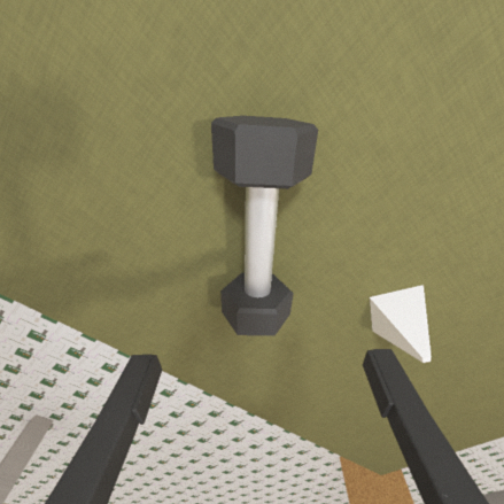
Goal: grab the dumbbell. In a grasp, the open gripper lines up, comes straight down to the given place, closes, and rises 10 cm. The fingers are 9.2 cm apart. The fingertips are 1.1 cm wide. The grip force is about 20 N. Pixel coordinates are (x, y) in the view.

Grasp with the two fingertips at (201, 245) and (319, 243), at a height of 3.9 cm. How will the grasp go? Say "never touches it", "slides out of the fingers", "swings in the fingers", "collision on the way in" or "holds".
slides out of the fingers
